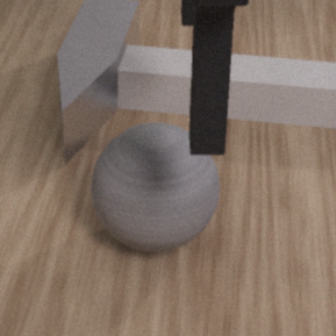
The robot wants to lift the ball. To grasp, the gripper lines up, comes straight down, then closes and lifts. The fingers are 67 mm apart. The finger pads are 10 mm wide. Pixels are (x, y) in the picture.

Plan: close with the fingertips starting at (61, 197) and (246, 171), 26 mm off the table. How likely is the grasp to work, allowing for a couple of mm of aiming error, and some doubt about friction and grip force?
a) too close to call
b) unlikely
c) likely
c
